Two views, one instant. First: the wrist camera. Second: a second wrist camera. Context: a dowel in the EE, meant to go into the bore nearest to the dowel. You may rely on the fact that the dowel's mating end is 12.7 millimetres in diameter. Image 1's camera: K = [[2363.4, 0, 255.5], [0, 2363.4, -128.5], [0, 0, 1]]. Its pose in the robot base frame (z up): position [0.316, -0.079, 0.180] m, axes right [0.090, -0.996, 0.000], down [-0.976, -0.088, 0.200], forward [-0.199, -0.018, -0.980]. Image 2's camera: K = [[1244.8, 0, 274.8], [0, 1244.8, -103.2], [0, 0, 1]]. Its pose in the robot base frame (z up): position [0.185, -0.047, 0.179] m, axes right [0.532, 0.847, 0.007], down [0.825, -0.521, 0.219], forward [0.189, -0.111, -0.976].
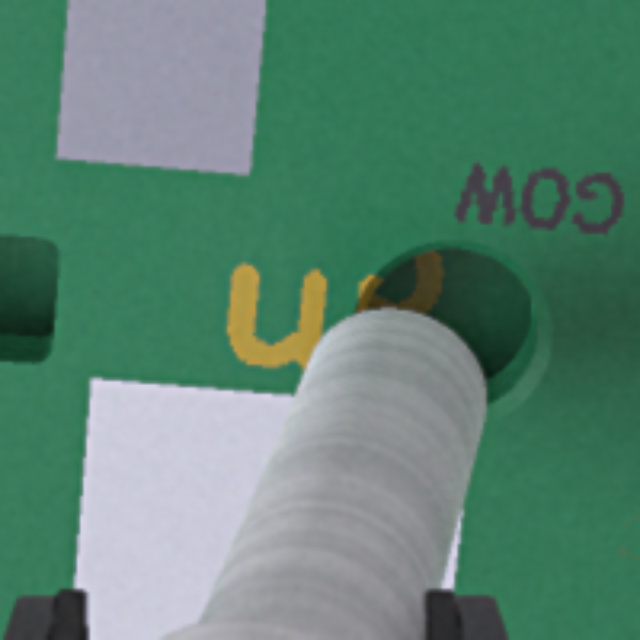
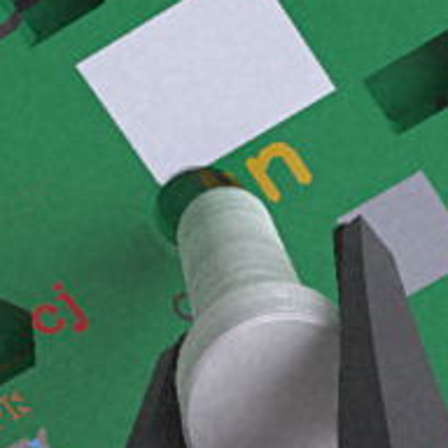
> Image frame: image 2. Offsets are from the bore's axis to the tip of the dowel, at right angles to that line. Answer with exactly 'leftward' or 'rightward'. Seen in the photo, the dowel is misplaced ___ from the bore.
rightward
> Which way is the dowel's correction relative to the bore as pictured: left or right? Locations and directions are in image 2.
Left
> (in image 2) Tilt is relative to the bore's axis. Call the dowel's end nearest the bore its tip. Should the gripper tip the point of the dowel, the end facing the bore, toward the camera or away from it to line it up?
Toward the camera
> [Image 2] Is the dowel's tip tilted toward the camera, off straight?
No.
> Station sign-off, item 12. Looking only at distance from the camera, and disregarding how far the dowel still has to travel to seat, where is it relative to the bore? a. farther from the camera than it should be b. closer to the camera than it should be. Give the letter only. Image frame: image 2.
b
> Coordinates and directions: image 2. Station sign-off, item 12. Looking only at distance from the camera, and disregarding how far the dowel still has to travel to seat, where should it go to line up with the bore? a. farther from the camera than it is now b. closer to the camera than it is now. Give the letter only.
a
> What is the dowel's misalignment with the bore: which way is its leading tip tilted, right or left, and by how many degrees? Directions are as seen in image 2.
Left, 7 degrees
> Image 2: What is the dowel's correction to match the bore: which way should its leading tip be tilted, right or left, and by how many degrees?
Right, 7 degrees
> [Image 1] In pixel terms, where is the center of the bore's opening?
[451, 336]
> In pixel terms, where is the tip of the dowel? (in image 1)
[395, 393]
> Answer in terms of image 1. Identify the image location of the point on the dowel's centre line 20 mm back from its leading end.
[345, 542]
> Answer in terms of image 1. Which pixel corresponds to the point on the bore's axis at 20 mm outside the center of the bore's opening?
[476, 456]
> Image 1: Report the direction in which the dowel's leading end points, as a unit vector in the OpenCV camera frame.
[0.21, -0.25, 0.95]
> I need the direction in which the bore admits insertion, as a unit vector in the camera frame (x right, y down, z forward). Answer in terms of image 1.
[0.00, -0.20, 0.98]
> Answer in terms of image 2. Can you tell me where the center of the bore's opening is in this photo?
[199, 214]
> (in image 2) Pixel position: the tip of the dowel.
[225, 234]
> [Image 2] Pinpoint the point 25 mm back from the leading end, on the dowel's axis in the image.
[247, 303]
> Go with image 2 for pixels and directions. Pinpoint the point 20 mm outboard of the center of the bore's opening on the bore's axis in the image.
[191, 287]
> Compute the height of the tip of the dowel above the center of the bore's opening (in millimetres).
10.9 mm
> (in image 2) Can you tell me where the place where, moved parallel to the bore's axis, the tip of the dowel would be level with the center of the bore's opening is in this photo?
[227, 197]
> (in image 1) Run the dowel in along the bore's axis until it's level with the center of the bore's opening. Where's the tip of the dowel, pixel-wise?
[387, 332]
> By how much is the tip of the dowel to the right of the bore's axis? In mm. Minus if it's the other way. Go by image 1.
-4.6
